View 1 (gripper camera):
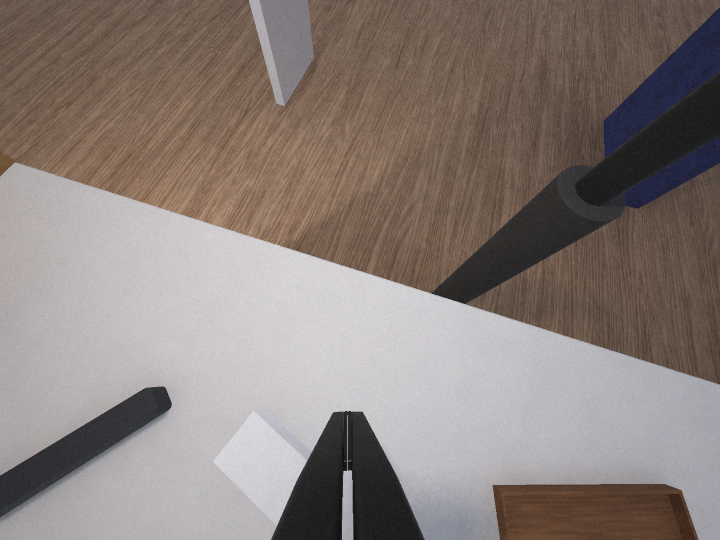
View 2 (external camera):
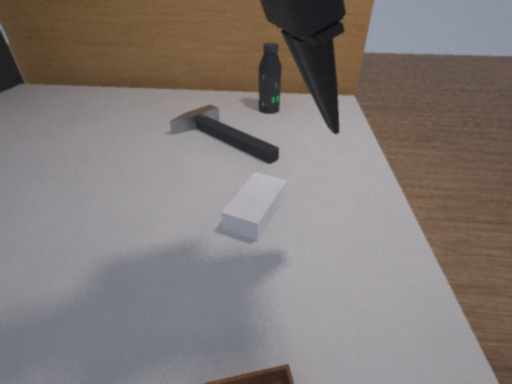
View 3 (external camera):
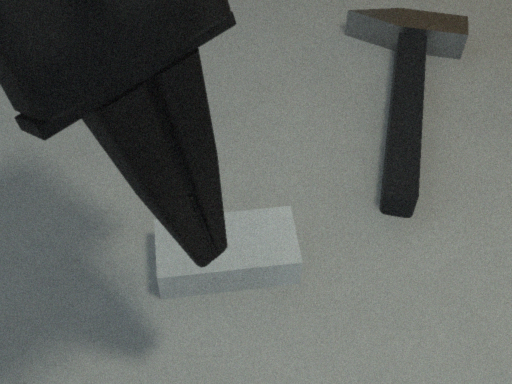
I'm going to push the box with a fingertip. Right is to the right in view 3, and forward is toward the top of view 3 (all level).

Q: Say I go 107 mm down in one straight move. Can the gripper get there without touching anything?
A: Yes
